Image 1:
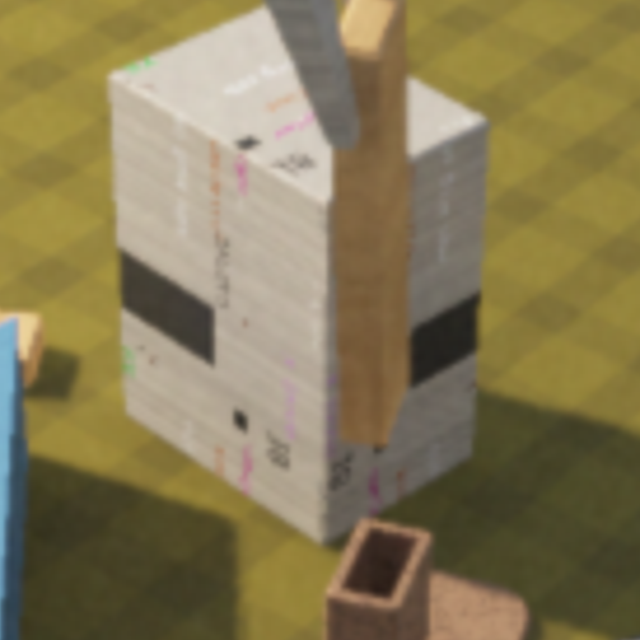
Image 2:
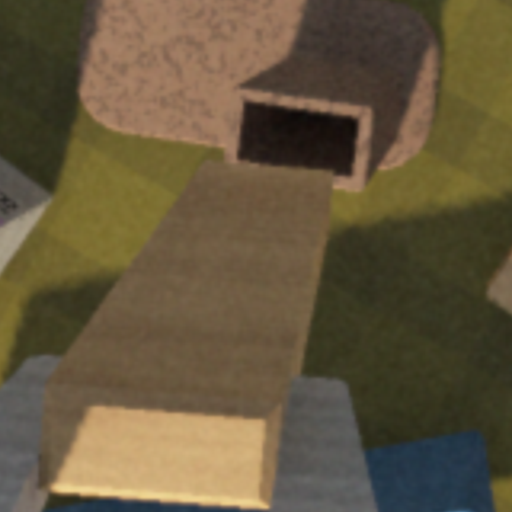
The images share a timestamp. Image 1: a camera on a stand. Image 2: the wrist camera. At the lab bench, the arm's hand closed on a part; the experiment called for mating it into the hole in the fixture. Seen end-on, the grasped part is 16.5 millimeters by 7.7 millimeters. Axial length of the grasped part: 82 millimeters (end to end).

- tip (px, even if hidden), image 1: [374, 415]
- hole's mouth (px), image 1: [380, 562]
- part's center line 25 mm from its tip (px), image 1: [373, 304]
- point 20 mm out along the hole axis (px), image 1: [382, 475]
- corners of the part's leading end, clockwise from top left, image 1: [369, 383], [401, 389], [380, 447], [347, 441]
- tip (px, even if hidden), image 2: [267, 193]
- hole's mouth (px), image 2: [297, 138]
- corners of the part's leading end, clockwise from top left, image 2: [212, 166], [326, 176], [322, 220], [209, 210]
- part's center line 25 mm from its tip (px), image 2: [246, 243]
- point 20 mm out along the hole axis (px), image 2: [271, 162]
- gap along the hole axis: 35.0 mm
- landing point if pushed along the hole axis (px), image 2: [314, 146]
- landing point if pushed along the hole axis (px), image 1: [371, 571]

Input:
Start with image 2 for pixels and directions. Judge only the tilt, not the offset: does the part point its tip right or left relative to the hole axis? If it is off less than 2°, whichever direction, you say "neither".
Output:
left

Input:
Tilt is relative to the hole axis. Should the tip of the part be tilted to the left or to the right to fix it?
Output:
The tip should be tilted to the right.

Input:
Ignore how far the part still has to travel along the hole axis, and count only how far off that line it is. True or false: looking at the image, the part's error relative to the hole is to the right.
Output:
True

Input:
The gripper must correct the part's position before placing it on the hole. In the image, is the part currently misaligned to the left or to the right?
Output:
To the right

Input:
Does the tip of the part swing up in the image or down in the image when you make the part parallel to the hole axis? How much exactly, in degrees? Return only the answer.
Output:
1° down

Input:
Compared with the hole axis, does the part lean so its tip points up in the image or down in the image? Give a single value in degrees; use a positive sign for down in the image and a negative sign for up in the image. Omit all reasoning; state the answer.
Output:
-1

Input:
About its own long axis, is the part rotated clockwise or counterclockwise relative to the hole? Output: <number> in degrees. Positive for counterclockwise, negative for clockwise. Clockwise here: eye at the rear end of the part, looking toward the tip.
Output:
2

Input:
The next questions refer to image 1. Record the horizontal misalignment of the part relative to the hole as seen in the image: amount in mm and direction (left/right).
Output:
1.6 mm left

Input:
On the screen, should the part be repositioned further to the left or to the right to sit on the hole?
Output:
It should be repositioned further to the right.

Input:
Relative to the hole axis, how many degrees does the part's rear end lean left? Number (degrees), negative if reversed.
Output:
2
